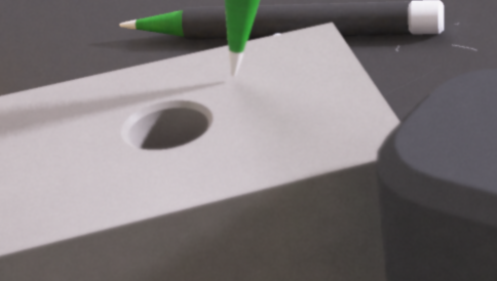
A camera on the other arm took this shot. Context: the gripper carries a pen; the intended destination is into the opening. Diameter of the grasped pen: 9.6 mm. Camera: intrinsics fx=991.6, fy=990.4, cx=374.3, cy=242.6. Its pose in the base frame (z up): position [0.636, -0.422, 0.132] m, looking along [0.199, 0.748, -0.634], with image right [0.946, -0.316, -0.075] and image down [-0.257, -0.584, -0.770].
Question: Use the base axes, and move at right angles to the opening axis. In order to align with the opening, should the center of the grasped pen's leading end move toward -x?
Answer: Yes
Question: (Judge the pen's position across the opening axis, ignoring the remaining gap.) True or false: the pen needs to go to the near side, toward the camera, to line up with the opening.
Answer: True
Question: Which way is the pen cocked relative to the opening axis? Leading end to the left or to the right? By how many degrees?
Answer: Left, 15.5°
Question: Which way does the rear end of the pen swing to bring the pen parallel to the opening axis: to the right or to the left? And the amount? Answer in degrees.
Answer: Left, 15.5°
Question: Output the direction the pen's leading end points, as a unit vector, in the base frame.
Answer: [-0.27, 0.00, -0.96]
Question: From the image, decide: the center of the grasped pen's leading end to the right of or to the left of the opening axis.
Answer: Right
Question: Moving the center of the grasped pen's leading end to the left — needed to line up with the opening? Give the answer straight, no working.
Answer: Yes
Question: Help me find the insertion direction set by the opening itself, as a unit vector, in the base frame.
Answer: [0.00, 0.00, -1.00]
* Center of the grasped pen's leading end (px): [233, 75]
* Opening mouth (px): [167, 124]
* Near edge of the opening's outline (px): [170, 145]
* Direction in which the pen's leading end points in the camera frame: [-0.18, 0.81, 0.56]
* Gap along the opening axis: 0.0012 m
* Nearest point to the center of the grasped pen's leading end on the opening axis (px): [165, 118]
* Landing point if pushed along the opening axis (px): [234, 80]
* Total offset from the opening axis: 0.0178 m
